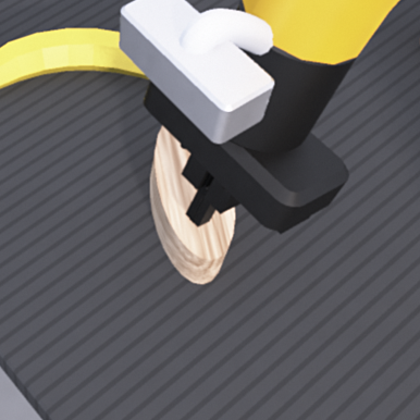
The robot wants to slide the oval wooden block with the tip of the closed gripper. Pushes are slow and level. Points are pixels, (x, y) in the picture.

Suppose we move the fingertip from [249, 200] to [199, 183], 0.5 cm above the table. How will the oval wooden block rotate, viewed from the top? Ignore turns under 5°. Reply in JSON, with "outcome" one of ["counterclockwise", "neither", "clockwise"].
{"outcome": "counterclockwise"}
